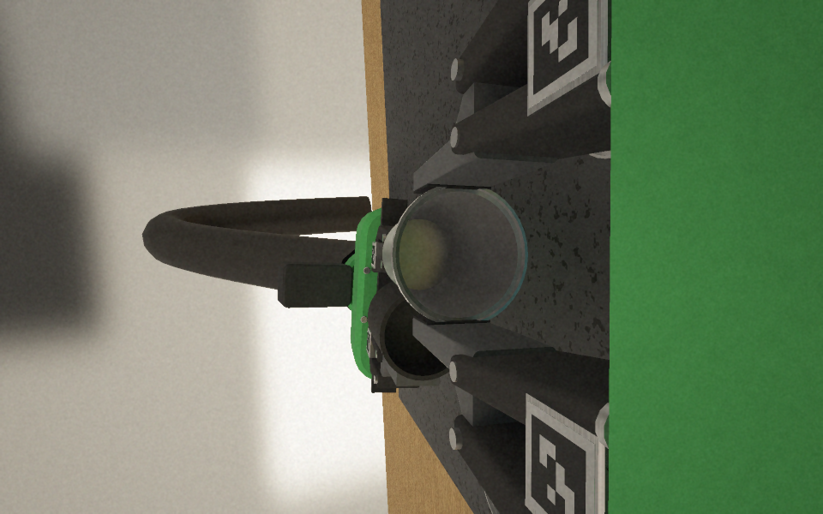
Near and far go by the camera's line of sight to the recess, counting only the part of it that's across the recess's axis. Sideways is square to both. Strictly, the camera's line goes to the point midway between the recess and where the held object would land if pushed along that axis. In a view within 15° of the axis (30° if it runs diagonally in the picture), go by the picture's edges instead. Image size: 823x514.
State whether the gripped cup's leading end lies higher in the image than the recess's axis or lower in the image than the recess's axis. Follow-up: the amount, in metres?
Higher, 0.0288 m
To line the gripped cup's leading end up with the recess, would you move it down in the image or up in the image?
Down
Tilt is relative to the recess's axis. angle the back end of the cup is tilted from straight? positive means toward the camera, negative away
-2°
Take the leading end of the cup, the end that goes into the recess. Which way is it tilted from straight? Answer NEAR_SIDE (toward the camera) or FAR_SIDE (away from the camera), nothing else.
NEAR_SIDE
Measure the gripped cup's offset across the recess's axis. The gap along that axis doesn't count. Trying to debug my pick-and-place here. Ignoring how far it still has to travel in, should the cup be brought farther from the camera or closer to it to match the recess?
Farther
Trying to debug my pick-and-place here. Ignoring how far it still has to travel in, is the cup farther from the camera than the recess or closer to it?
Closer
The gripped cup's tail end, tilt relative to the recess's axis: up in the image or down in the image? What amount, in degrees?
Up, 3°
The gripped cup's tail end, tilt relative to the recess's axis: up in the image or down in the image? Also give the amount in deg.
Up, 3°
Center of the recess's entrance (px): (425,334)
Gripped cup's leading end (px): (419,254)
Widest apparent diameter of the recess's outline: 83 px
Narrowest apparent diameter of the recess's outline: 78 px
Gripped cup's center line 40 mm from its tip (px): (452,254)
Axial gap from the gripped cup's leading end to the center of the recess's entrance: 0.0034 m
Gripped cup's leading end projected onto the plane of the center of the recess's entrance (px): (417,254)
